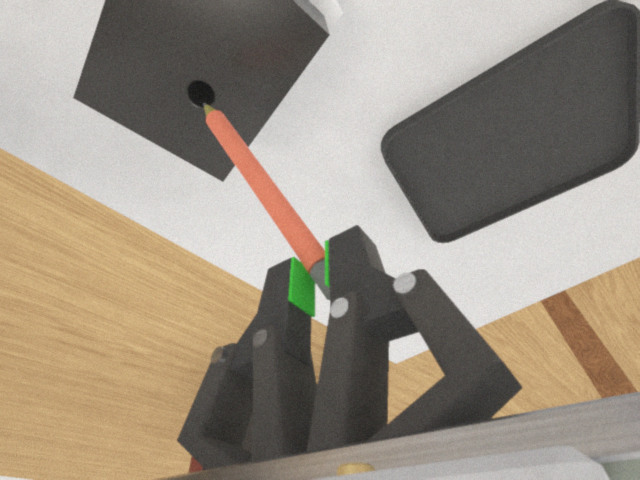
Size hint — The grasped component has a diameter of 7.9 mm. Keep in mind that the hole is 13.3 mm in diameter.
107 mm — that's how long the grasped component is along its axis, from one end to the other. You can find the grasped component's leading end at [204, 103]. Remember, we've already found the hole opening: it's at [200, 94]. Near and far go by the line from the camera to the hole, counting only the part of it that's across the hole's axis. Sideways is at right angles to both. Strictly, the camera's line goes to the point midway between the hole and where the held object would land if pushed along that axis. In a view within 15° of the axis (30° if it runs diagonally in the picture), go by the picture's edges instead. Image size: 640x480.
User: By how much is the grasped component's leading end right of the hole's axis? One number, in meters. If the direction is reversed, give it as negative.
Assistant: 0.0030

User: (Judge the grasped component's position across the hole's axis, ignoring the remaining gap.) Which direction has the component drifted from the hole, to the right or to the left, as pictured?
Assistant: It has drifted to the right.

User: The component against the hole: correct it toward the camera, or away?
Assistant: away

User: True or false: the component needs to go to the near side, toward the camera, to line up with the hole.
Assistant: False
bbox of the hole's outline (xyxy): [187, 81, 214, 107]
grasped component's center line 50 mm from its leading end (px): [252, 171]
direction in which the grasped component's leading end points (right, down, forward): [-0.52, -0.69, 0.50]
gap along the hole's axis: 0.0287 m
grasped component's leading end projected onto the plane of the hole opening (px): [215, 80]
